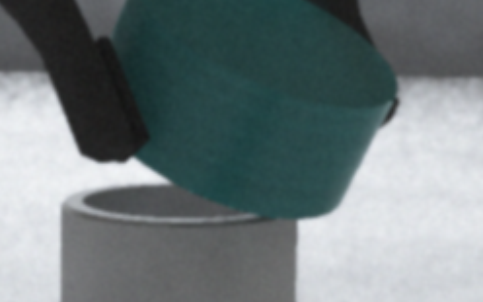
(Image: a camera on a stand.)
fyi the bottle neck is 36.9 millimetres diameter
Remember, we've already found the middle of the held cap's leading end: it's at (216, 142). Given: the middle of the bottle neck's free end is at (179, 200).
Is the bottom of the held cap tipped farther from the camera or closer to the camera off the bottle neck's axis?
farther
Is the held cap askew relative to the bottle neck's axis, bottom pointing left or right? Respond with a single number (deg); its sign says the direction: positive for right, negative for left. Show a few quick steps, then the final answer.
Bottom at (216, 142)
10 mm back along its center line: (242, 85)
If it were straight, that would be at (217, 76)
The difference has a component of 25.2 px right
At about 6.74 px/mm, that's 25.2 / 6.74 = 3.7 mm
Its rear end leans asin(3.7 / 10) = 22° that way, so its bottom points left
Answer: -22
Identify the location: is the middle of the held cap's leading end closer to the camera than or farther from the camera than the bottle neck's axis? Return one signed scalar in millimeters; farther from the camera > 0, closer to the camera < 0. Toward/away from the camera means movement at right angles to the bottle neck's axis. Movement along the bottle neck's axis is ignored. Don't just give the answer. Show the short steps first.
Bottom at (216, 142), bottle neck at (179, 200)
Gap along the axis ≈ 10.1 mm
Pushed straight on, it lands at (214, 208)
Its miss has a component of 7.8 px closer to the camera
Scale that way ≈ 1.15 px/mm
Offset = 7.8 / 1.15 = 6.8 mm
Answer: -6.8
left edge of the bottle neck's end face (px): (65, 199)
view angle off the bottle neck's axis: 80°
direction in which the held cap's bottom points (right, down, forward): [-0.35, 0.79, 0.50]
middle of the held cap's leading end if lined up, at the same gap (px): (180, 135)
